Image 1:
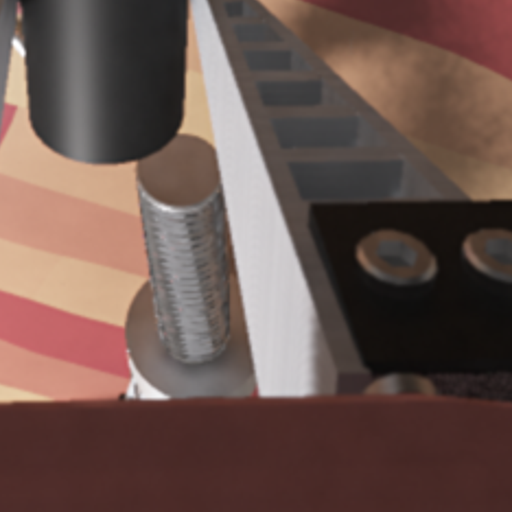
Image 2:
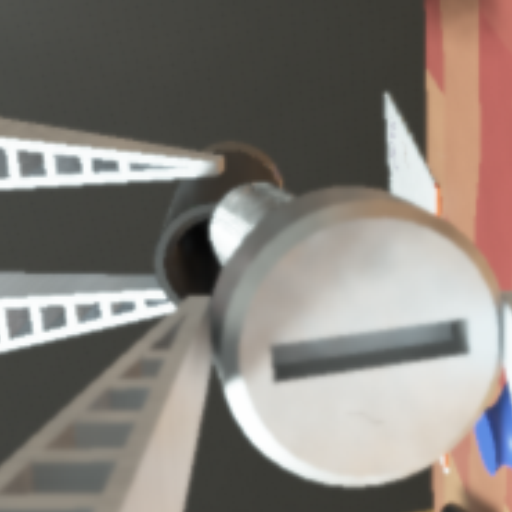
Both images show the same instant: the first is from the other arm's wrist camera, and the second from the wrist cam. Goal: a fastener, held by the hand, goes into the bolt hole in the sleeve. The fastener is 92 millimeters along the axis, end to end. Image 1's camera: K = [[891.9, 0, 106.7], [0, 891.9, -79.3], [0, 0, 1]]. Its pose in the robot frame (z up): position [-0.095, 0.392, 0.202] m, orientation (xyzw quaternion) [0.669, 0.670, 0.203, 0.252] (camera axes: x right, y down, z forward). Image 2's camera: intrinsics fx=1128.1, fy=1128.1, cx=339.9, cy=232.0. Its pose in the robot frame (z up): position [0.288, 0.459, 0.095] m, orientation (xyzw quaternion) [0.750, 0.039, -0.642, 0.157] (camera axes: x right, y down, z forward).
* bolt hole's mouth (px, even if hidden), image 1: (106, 109)
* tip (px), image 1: (179, 168)
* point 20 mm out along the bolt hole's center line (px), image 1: (107, 184)
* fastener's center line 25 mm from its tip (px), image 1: (185, 229)
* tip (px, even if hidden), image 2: (257, 228)
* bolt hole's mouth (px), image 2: (218, 263)
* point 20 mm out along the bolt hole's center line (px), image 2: (212, 292)
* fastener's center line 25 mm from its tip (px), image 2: (279, 251)
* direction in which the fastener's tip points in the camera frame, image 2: [-0.23, -0.17, 0.96]
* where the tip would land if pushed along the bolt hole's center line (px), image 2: (260, 195)
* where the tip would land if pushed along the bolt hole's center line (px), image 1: (183, 70)
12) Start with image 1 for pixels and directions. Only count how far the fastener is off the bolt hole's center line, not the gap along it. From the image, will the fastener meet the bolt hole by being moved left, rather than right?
Yes
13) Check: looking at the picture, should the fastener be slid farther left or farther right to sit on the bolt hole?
Farther left
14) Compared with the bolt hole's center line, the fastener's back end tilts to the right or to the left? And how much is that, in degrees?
5 degrees right
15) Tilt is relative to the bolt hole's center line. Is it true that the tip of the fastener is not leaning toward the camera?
No
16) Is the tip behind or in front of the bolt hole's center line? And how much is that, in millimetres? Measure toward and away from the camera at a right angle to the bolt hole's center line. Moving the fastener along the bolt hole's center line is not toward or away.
12.0 mm behind
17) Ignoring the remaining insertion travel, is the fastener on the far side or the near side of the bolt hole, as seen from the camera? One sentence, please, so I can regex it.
It is on the far side.
